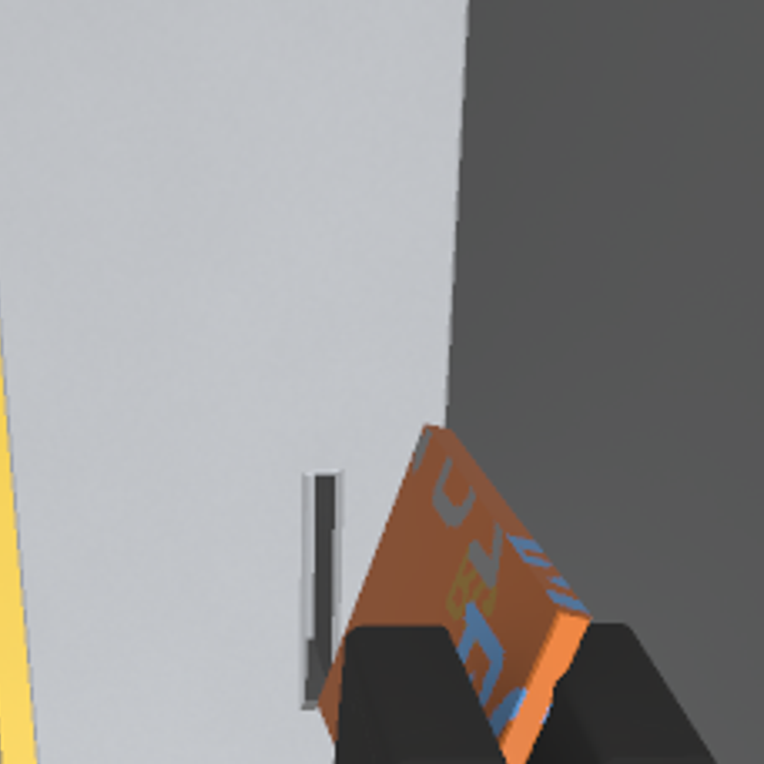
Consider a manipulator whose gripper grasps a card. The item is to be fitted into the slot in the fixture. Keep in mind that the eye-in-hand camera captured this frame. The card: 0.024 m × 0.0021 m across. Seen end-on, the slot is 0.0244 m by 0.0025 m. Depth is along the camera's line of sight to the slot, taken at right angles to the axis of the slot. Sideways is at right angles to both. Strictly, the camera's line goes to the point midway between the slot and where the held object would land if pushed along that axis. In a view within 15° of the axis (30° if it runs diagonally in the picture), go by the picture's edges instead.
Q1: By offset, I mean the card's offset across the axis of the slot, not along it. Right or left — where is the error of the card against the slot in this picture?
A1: Right
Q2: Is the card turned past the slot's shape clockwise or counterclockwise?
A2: clockwise
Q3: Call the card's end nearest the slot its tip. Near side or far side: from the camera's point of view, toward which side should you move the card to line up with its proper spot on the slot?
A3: Far side
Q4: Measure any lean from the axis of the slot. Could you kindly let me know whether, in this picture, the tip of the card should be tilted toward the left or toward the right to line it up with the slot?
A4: The tip should be tilted toward the right.
